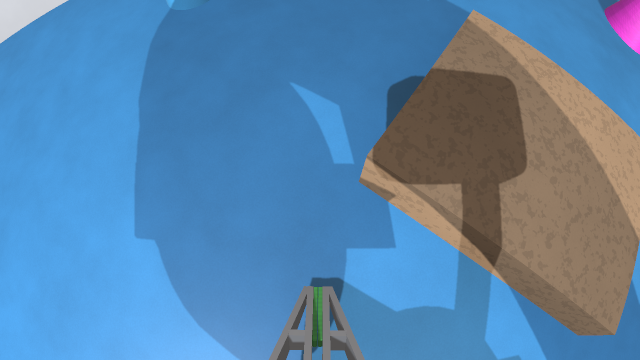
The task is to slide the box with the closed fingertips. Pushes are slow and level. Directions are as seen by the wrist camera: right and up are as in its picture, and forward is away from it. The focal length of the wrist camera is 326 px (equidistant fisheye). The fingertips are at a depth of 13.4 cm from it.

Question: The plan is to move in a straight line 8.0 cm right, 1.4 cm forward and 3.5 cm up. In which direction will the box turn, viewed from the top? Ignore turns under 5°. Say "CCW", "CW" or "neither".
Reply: neither
